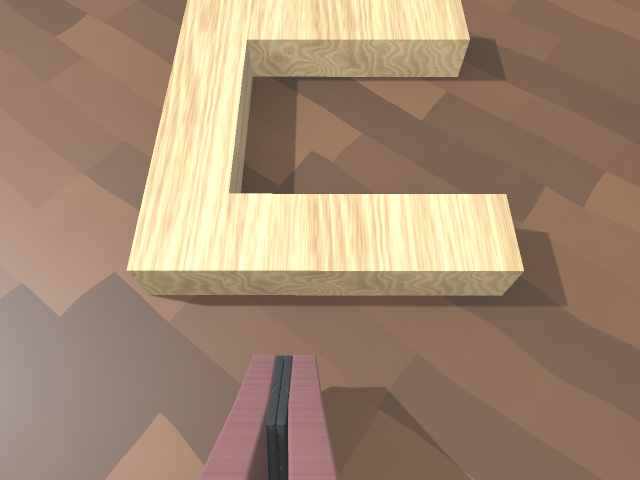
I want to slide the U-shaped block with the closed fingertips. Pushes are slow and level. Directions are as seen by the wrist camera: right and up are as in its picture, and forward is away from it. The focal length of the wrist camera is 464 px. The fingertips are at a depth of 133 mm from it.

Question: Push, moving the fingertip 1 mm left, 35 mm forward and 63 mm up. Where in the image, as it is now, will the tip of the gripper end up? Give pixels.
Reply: (290, 182)

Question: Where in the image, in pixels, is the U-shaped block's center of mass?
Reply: (295, 126)

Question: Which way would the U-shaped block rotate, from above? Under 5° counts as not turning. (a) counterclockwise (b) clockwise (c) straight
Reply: c

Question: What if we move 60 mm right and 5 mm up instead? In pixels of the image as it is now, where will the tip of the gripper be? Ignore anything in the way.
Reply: (492, 368)

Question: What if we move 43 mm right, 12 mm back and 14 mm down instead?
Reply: (447, 453)
